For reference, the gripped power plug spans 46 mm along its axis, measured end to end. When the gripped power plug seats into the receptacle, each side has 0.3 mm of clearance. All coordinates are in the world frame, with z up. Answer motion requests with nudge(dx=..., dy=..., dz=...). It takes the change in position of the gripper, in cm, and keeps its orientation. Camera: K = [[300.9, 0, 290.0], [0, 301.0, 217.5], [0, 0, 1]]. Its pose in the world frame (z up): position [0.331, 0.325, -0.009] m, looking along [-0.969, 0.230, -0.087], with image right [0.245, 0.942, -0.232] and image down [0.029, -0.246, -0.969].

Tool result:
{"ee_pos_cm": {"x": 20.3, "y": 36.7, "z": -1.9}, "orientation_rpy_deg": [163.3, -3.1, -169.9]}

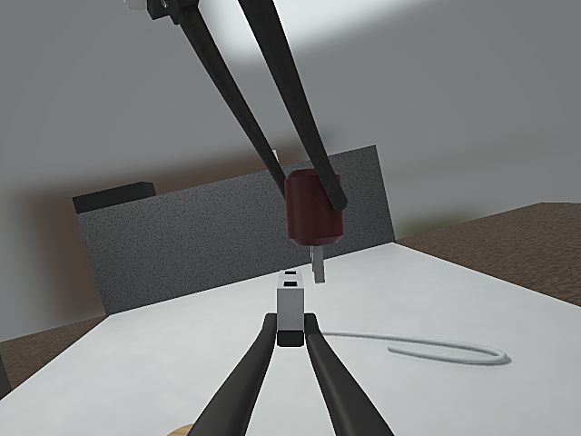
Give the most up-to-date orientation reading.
[163.3, -3.1, -169.9]
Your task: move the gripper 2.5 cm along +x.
nudge(dx=2.5, dy=0.0, dz=0.0)
